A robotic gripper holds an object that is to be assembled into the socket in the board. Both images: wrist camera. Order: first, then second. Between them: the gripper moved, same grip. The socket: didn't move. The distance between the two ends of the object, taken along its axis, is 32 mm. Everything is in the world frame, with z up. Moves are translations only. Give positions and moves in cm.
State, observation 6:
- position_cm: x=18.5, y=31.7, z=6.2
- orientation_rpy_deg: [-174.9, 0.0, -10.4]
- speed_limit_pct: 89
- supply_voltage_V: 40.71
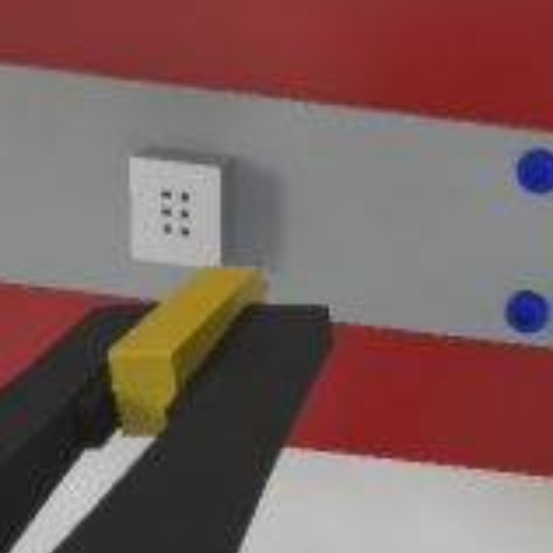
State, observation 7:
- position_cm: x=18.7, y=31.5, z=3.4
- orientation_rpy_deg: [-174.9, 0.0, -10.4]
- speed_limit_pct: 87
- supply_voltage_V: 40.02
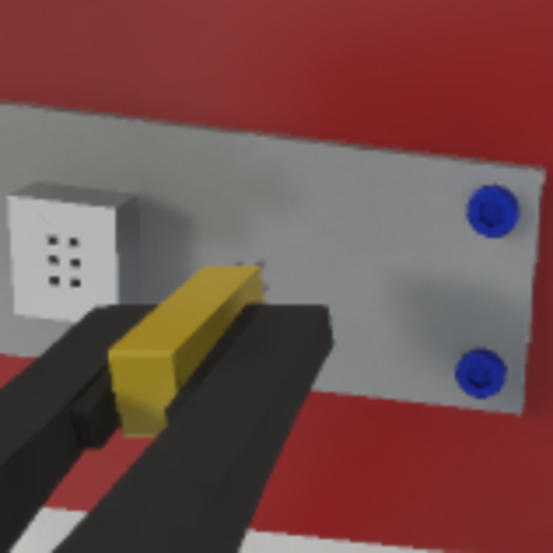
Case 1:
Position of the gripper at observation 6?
x=18.5, y=31.7, z=6.2
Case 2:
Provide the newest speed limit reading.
87%
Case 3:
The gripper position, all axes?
x=18.7, y=31.5, z=3.4
